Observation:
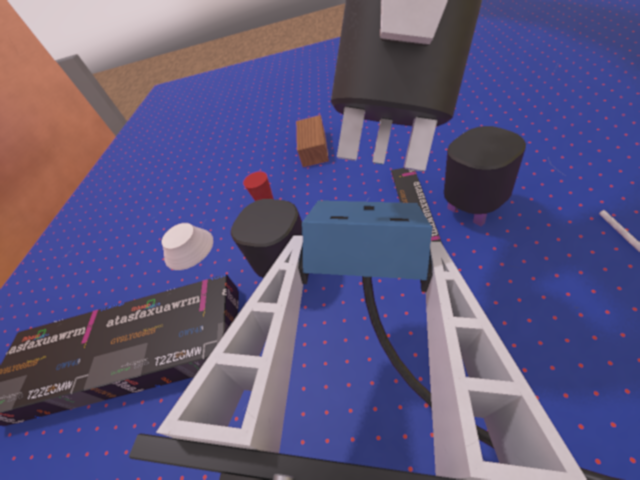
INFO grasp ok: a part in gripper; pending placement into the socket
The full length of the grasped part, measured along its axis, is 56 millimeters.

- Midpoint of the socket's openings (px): [368, 212]
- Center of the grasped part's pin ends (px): [378, 164]
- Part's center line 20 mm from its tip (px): [390, 104]
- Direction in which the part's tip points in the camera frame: [-0.15, 0.95, 0.27]
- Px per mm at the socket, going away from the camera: 0.6
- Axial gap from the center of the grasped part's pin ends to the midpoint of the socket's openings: 1.95 cm
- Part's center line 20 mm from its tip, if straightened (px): [381, 103]
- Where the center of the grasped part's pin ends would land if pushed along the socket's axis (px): [375, 217]
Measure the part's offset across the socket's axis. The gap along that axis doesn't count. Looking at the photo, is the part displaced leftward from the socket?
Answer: No
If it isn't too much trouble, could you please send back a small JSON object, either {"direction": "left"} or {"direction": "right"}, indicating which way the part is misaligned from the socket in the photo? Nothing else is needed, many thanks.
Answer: {"direction": "right"}
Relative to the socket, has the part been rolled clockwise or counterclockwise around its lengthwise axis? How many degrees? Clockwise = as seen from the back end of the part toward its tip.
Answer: 0.5° counterclockwise
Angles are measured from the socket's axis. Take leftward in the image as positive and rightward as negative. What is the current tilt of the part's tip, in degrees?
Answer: 8.2°
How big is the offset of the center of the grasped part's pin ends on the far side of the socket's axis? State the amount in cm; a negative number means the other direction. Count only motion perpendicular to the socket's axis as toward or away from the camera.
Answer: -0.73
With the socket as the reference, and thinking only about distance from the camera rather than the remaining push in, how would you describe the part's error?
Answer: Closer to the camera than the target
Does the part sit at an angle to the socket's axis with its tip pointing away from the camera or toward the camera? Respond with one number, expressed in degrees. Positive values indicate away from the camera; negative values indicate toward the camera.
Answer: -5.1
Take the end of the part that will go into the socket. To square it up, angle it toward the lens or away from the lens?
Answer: Away from the lens
